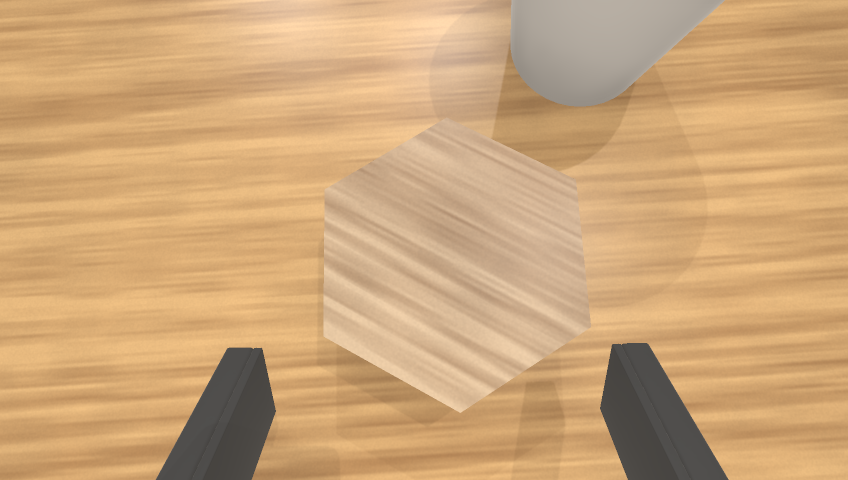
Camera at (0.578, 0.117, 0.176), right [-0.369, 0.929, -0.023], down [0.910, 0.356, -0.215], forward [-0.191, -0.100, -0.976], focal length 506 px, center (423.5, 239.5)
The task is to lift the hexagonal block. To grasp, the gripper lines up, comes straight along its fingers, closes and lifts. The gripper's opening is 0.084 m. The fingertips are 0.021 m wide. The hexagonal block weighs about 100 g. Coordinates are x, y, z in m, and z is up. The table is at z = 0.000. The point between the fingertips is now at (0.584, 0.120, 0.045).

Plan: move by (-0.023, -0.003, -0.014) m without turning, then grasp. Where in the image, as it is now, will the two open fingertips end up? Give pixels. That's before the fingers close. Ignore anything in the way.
(309, 298) and (602, 294)

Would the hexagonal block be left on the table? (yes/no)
no

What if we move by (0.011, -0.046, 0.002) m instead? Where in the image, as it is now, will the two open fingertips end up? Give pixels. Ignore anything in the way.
(84, 352) and (415, 349)

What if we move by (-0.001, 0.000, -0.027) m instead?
(299, 371) and (576, 368)

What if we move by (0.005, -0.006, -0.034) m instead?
(281, 382) and (547, 379)
